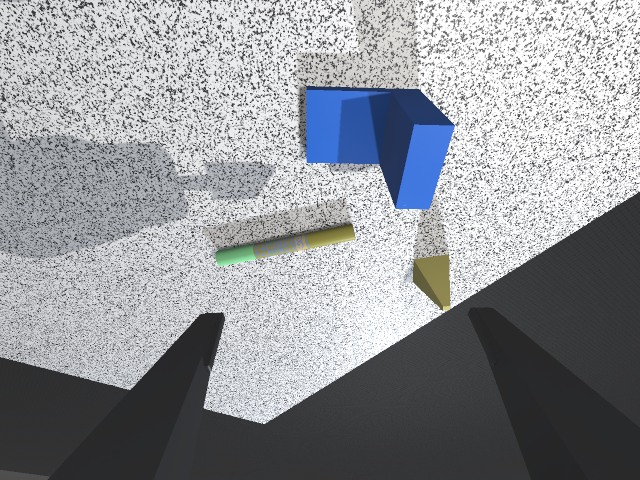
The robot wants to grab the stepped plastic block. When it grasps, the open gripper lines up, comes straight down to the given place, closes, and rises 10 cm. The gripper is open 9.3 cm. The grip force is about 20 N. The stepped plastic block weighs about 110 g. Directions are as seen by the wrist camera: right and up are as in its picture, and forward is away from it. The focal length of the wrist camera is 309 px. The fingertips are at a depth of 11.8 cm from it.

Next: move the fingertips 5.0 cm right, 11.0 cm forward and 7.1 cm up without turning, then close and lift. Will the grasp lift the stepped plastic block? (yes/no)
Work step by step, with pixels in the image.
Open fingertips: [337, 182] and [463, 179]
Their height above the table: 3.9 cm
Way in: clear.
The fingers overlap it by 3.6 cm from their tips.
Width at the pads: 2.2 cm
Once gripped, the pads press on it head-on.
Weight: about 110 g
Center of mass: [390, 140], 2.9 cm horizontally from the middle of where it's gripped
The pads can hold that.
Answer: yes

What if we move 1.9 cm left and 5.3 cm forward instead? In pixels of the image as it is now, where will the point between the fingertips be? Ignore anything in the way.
[303, 290]

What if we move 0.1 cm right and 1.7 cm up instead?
[350, 267]
